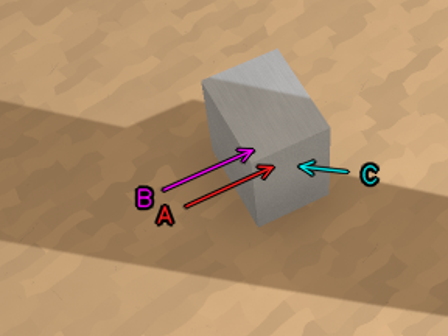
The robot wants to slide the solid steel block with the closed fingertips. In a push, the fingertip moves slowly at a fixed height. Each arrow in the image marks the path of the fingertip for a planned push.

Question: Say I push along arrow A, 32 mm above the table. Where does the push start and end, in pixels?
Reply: From (185, 206) to (272, 167)

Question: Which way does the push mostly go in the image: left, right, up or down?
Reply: right

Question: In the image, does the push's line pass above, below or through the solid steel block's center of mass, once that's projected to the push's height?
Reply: Below it

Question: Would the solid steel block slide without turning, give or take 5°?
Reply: No.
